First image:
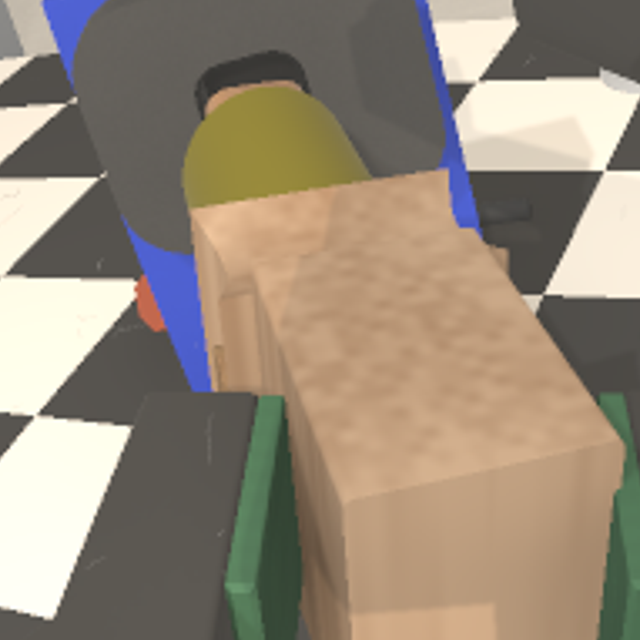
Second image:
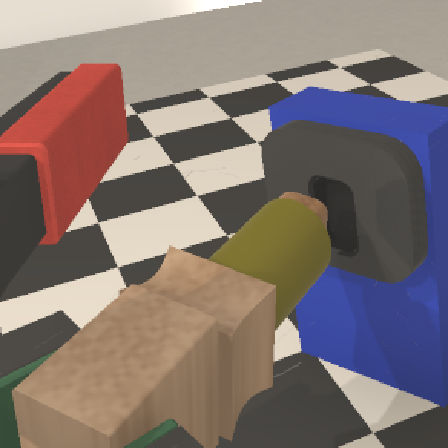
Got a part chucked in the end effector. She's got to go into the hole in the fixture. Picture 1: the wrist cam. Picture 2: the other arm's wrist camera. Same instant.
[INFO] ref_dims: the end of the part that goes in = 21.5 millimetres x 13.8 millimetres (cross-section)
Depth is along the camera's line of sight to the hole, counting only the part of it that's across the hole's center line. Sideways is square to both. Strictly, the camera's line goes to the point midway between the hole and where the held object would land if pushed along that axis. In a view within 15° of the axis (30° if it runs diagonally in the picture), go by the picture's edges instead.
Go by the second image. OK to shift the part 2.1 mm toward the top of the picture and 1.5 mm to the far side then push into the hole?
Not yet. That move goes the wrong way. Swing the part's rear end 9° toward the top of the picture and 6° to the far side, pivoting on its tip. Twist it 12° counterclockwise, as seen from its rear end. Shift the part 2.1 mm toward the bottom of the picture and 1.5 mm to the far side. Then push it straight in.
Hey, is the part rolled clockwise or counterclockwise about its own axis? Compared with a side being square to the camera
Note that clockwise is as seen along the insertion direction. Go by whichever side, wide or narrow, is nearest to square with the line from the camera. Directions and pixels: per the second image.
Counterclockwise
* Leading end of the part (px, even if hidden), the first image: (258,152)
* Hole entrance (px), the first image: (263,131)
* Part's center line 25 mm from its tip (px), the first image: (297,241)
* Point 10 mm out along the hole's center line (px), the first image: (264,161)
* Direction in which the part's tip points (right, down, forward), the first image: [-0.34, -0.54, 0.77]
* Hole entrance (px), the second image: (333,216)
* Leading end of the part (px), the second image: (304,227)
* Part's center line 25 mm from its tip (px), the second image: (256,279)
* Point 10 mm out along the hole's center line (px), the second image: (311,231)
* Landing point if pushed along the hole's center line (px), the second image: (332,208)
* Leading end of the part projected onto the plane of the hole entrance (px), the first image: (257,116)
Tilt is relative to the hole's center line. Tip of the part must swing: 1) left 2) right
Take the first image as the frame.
2
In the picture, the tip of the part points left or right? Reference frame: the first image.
left
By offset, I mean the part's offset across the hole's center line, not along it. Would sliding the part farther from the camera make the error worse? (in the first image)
No
